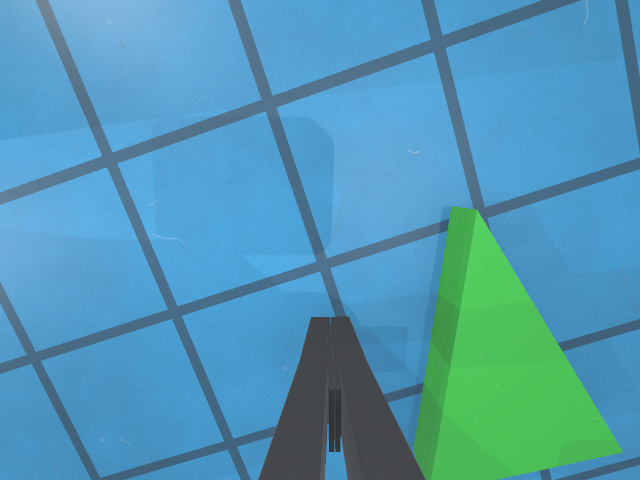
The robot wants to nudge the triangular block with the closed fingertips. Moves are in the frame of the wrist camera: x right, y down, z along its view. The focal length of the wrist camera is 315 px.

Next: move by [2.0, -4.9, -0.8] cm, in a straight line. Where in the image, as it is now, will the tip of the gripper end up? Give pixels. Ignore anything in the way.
[401, 178]

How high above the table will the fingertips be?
0.8 cm

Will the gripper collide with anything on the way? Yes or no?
No
